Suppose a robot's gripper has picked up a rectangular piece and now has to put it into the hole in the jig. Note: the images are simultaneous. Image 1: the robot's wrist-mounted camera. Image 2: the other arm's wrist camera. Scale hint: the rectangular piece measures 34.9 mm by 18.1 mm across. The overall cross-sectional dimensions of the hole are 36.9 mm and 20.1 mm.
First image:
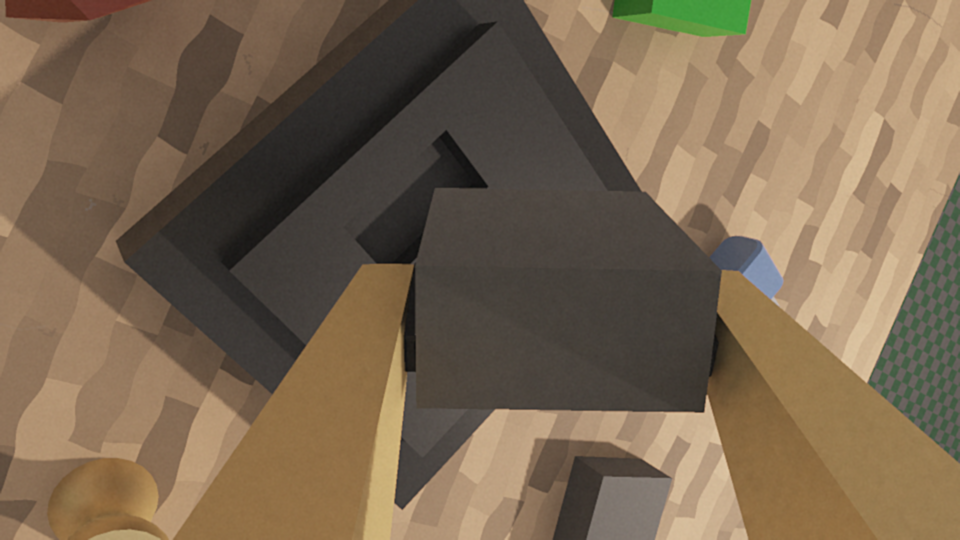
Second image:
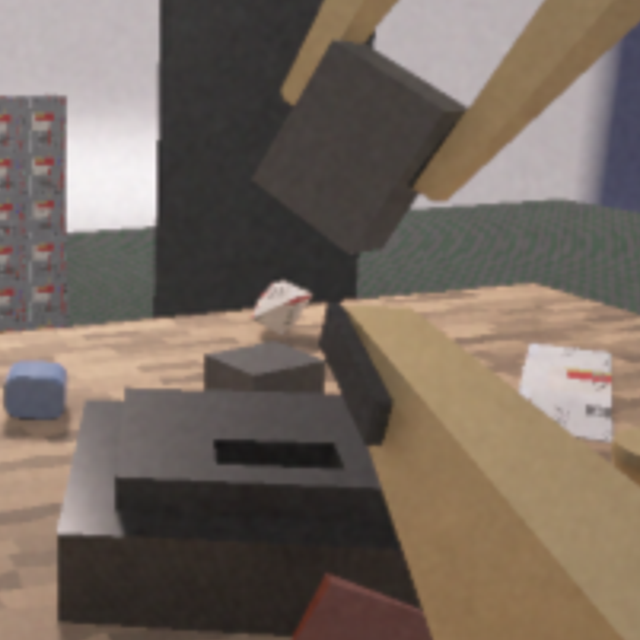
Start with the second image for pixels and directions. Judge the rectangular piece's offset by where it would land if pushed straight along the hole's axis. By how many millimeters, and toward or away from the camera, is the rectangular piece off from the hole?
10 mm toward the camera.

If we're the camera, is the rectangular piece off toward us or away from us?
toward us

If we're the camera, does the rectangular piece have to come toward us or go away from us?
away from us

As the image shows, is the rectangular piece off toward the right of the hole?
Yes

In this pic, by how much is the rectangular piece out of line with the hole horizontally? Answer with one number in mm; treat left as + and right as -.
-7 mm

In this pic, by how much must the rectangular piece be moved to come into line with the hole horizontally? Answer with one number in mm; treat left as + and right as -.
+7 mm

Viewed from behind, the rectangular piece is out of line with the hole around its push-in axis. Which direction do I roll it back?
Counterclockwise

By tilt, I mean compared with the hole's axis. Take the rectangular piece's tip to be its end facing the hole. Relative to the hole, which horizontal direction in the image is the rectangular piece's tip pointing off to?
Left

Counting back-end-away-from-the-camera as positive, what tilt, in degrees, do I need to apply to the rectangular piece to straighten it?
11 degrees

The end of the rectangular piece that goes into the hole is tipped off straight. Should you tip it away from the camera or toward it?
toward
